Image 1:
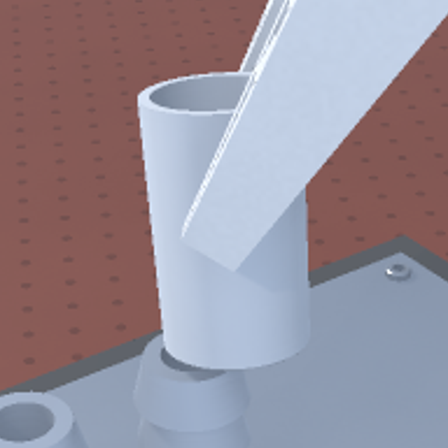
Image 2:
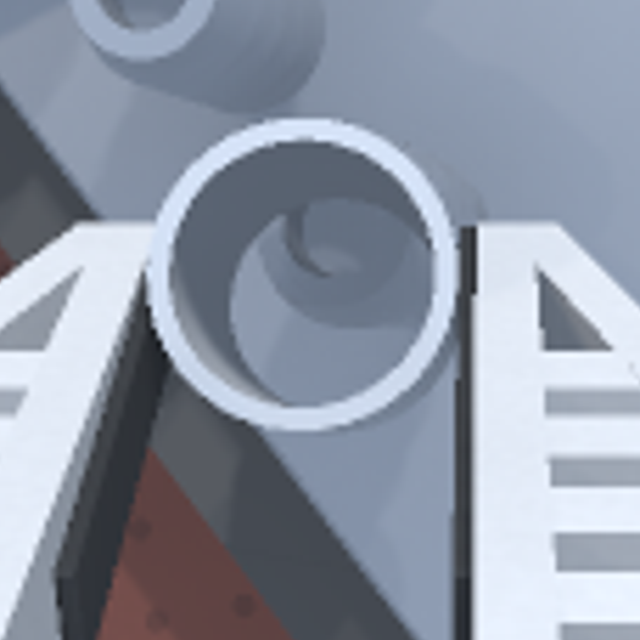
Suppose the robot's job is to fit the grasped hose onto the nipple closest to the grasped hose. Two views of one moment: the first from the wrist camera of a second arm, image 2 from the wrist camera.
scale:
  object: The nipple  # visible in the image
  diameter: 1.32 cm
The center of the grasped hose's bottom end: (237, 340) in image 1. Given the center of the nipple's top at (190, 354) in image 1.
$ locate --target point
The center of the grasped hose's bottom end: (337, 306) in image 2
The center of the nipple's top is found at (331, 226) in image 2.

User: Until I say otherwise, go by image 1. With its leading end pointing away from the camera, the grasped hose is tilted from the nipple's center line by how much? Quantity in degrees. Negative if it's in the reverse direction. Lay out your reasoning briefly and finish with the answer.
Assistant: If it were straight, the grasped hose would be seen about 56° from end-on
It's seen about 66° from end-on
Its back end leans 66 - 56 = 10° farther from the camera, so its leading end points closer to the camera
So: -10
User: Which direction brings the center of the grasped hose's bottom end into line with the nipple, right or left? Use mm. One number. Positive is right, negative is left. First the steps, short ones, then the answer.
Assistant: Leading end at (237, 340), nipple at (190, 354)
Gap along the axis ≈ 1.5 mm
Pushed straight on, it lands at (237, 351)
Its miss has a component of 46.9 px right
Scale that way ≈ 9.16 px/mm
Offset = 46.9 / 9.16 = 5.1 mm
So: -5.1
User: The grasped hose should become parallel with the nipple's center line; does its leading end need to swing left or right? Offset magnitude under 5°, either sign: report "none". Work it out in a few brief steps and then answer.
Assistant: Leading end at (237, 340)
20 mm back along its center line: (224, 150)
If it were straight, that would be at (236, 163)
The difference has a component of 11.1 px left
At about 10.27 px/mm, that's 11.1 / 10.27 = 1.1 mm
Its back end leans asin(1.1 / 20) = 3° that way, so its leading end points right
So: none
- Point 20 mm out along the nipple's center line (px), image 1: (183, 180)
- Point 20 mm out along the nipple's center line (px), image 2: (243, 212)
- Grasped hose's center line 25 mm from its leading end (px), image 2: (303, 273)
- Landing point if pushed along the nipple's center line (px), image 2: (343, 306)
